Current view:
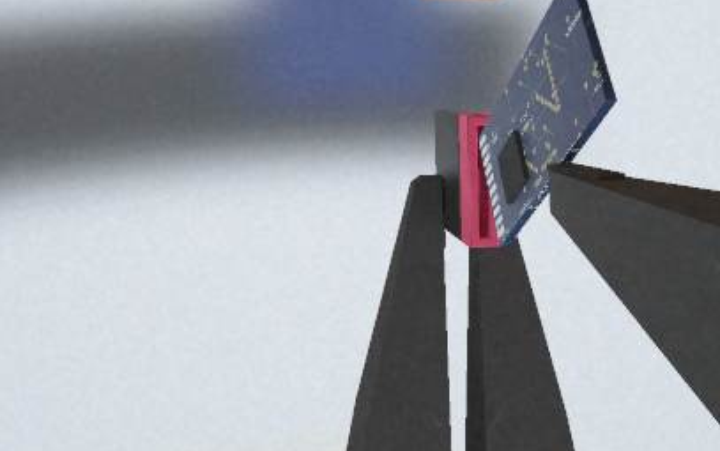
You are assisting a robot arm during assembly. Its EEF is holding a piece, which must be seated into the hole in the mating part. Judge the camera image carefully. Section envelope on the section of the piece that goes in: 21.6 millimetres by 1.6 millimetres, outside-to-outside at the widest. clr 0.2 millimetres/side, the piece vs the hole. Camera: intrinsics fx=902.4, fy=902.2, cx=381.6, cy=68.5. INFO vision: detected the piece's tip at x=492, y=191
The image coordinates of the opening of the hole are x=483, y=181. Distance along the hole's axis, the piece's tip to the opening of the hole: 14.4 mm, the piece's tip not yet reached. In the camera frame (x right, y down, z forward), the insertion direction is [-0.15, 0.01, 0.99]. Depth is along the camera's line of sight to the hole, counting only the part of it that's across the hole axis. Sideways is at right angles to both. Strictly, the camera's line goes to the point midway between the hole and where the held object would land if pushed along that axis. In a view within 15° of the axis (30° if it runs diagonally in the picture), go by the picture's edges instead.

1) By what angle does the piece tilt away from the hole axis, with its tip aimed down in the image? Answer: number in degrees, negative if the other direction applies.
31
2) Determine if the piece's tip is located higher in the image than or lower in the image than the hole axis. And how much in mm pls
Lower, 1 mm
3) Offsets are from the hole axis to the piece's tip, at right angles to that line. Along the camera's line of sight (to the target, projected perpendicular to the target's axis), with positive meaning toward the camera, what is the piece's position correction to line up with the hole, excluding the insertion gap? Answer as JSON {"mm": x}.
{"mm": -2}
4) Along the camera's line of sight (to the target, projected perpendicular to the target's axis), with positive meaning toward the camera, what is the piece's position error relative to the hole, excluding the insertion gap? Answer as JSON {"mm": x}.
{"mm": 2}
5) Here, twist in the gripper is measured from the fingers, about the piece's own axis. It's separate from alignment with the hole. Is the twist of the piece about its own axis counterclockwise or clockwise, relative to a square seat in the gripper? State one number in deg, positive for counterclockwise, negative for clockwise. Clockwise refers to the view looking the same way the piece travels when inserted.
-1
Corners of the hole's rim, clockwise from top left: x=477, y=125, x=487, y=125, x=489, y=236, x=480, y=237
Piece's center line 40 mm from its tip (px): x=568, y=70
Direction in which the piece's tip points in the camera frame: [-0.17, 0.55, 0.82]
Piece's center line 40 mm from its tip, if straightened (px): x=570, y=227
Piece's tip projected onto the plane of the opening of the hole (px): x=473, y=182
